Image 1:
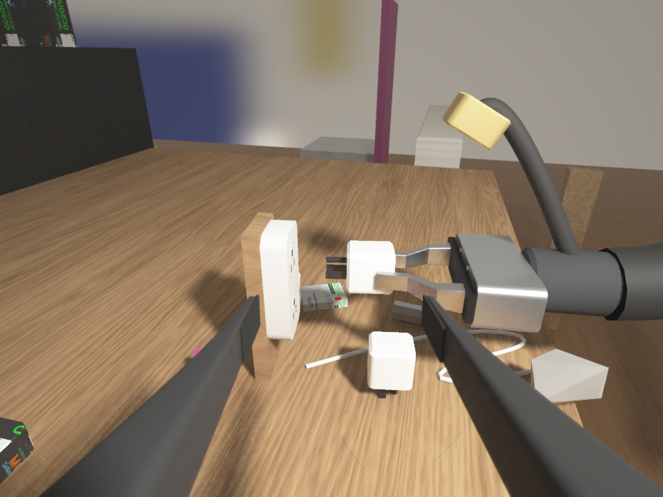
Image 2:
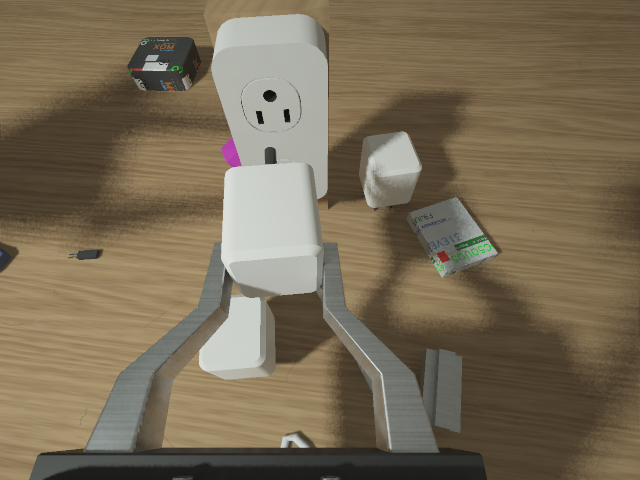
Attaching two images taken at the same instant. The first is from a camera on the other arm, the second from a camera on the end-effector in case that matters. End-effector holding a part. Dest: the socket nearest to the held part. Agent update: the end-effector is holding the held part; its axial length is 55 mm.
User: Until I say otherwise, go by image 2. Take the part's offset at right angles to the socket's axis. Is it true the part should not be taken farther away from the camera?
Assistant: Yes
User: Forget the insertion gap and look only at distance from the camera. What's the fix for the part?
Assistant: Move it toward the camera.
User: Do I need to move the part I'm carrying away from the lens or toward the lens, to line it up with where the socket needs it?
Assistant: I need to move it toward the lens.
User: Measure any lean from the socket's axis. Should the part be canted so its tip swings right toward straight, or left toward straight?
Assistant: Right
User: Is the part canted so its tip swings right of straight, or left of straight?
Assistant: Left
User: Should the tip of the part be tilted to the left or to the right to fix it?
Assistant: The tip should be tilted to the right.
